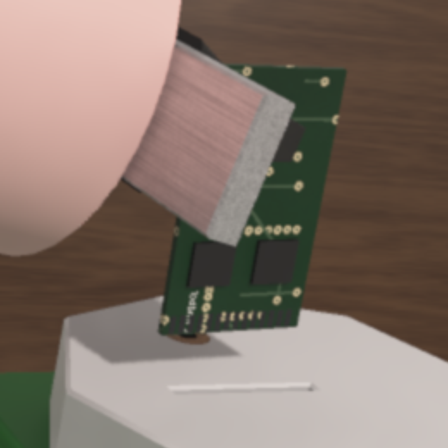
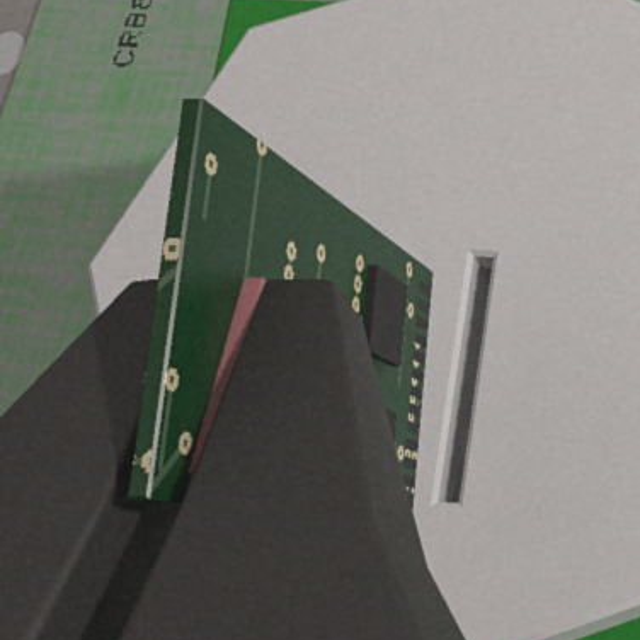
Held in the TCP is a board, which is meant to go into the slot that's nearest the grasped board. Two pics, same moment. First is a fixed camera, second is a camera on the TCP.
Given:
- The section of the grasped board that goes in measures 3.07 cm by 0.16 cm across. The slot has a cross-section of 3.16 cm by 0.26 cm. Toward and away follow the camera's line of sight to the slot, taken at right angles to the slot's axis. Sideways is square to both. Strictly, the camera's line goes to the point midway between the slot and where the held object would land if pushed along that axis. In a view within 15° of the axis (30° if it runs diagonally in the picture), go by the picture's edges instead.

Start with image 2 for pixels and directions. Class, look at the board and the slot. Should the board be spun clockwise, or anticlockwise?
clockwise
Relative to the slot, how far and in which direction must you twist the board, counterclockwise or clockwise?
Twist it 3° clockwise.
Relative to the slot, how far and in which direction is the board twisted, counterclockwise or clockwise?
It's twisted 3° counterclockwise.
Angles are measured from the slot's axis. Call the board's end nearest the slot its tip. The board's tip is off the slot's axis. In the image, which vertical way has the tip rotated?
Up
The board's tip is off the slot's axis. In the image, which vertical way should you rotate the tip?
Down
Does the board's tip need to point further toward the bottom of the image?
Yes
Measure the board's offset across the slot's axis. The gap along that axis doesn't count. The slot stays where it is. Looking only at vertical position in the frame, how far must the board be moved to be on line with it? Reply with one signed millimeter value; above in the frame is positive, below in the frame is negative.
+5.6 mm
